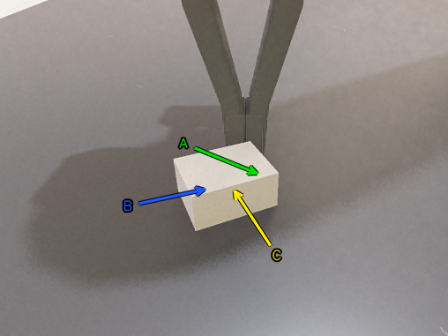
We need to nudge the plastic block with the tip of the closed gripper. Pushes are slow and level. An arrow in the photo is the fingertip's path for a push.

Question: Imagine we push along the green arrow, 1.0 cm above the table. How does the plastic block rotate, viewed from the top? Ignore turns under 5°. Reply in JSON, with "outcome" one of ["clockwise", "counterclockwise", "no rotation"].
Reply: {"outcome": "clockwise"}
